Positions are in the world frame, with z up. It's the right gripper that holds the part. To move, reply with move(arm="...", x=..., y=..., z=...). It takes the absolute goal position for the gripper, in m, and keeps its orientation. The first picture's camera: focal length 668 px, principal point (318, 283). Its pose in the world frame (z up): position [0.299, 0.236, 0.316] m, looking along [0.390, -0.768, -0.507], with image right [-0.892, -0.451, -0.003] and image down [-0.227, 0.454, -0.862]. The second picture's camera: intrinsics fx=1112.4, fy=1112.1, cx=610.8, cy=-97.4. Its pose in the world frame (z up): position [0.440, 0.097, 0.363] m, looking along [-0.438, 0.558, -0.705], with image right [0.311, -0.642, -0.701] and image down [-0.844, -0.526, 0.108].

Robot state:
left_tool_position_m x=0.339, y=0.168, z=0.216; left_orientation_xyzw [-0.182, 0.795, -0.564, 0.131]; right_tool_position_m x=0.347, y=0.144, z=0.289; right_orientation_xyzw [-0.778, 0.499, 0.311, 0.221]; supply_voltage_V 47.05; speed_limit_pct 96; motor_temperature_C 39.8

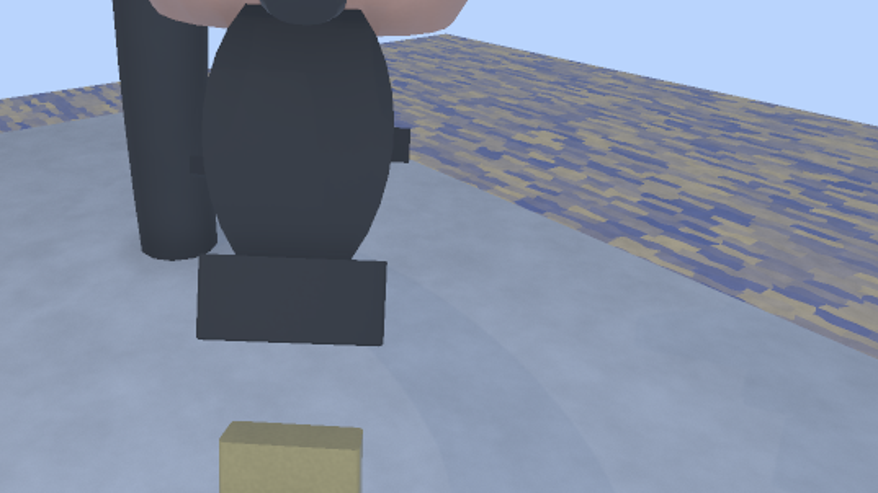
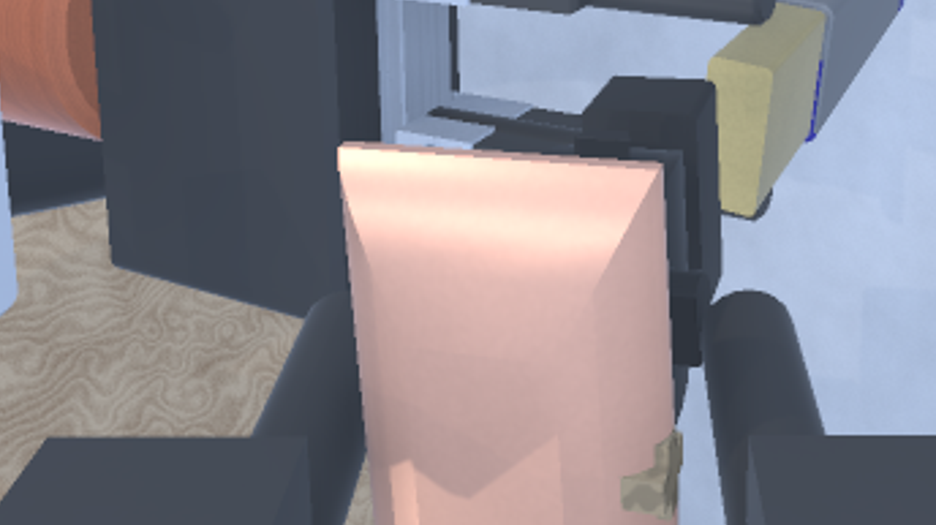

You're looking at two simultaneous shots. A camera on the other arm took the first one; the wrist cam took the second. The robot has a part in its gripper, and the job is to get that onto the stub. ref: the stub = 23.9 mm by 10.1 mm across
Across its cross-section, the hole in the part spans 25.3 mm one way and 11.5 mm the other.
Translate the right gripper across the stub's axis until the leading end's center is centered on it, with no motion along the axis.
move(arm="right", x=0.348, y=0.141, z=0.288)

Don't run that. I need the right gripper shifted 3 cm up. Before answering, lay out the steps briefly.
Now at x=0.347, y=0.144, z=0.289
Move by x=0.000, y=0.000, z=0.030
x: 0.347 + 0.000 = 0.347
y: 0.144 + 0.000 = 0.144
z: 0.289 + 0.030 = 0.319
Answer: move(arm="right", x=0.347, y=0.144, z=0.319)
